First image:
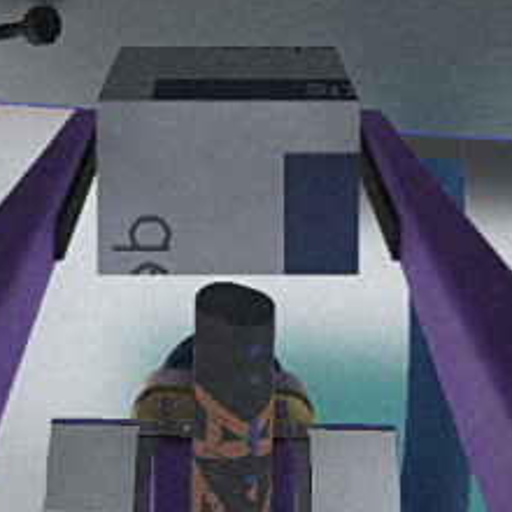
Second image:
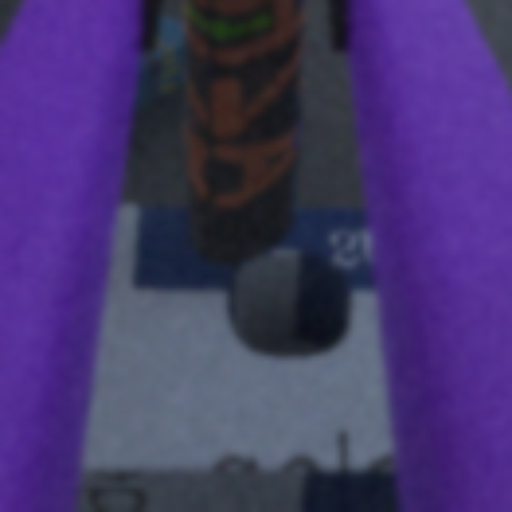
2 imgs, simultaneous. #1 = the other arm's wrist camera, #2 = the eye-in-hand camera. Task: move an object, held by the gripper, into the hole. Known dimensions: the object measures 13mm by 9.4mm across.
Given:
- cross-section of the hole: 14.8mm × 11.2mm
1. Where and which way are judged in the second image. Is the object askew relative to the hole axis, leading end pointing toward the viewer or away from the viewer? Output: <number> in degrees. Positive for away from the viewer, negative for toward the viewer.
2.6

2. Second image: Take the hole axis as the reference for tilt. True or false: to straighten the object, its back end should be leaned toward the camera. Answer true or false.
false

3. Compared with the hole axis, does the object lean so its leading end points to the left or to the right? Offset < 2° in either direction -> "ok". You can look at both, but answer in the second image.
ok

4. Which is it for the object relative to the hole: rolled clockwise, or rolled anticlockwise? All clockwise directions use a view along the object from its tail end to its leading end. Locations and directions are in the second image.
anticlockwise

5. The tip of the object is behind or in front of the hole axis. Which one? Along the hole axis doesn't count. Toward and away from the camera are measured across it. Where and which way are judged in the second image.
behind

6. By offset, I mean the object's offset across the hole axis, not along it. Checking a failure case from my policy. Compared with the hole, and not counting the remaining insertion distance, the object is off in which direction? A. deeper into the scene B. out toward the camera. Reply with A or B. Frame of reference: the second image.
A
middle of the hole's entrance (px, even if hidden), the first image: [271, 237]
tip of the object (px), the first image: [234, 303]
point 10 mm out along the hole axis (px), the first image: [271, 298]
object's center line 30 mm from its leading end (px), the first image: [230, 486]
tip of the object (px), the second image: [242, 216]
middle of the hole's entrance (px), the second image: [290, 302]
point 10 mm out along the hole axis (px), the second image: [294, 251]
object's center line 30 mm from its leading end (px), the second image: [244, 58]
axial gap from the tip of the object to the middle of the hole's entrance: 7.5 mm
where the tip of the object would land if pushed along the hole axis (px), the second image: [240, 254]
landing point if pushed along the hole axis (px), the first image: [234, 255]
